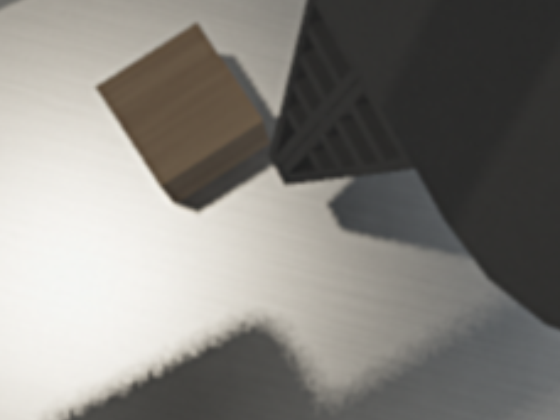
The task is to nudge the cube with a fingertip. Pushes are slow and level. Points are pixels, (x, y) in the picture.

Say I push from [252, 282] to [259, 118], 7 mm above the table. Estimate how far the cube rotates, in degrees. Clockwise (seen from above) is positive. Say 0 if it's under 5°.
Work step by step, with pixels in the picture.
In the picture, it goes mostly up.
The center of mass is at [185, 116].
The push's line passes right of the center of mass.
Pushing up, right of the center of mass, turns it counterclockwise.
Answer: -36
